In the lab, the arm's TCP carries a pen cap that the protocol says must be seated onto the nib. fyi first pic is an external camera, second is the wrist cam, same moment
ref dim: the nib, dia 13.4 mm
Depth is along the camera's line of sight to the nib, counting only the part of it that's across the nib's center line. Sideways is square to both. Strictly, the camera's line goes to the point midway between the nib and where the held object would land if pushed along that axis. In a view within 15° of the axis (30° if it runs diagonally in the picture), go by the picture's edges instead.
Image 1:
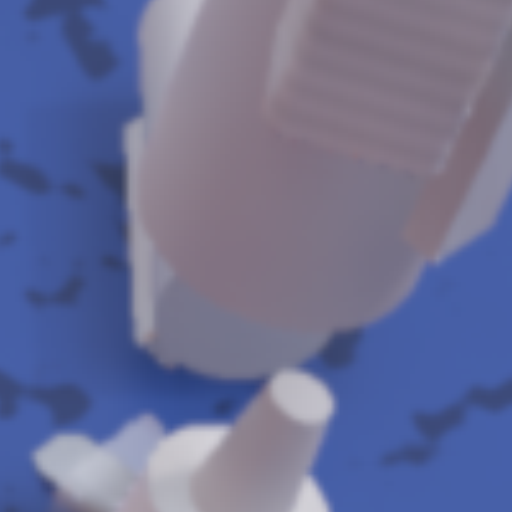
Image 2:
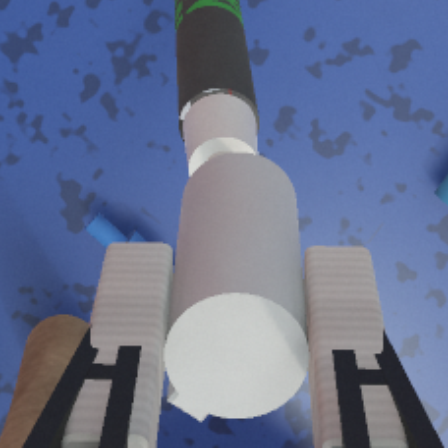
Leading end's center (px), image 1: (278, 218)
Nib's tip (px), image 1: (301, 396)
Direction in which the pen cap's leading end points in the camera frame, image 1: [-0.23, 0.50, 0.84]
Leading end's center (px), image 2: (239, 203)
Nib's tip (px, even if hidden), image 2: (226, 198)
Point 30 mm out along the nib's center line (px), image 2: (239, 319)
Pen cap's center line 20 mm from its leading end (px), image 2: (238, 274)
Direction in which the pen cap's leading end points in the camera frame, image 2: [0.01, -0.28, 0.96]
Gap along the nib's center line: 10.9 mm
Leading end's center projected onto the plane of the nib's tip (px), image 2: (234, 165)
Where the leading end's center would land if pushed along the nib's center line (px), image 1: (206, 346)

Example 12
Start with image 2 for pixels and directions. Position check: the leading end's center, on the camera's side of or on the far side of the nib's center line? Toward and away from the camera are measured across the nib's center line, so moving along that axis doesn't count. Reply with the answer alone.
Camera's side

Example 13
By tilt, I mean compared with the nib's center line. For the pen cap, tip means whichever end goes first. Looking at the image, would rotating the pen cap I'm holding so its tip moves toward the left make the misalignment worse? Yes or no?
No

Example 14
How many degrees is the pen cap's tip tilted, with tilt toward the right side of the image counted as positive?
4°

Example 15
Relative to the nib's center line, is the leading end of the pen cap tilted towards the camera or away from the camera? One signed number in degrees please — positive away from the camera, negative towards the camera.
6

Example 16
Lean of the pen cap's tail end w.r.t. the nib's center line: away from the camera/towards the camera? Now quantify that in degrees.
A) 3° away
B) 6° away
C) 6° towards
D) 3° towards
C
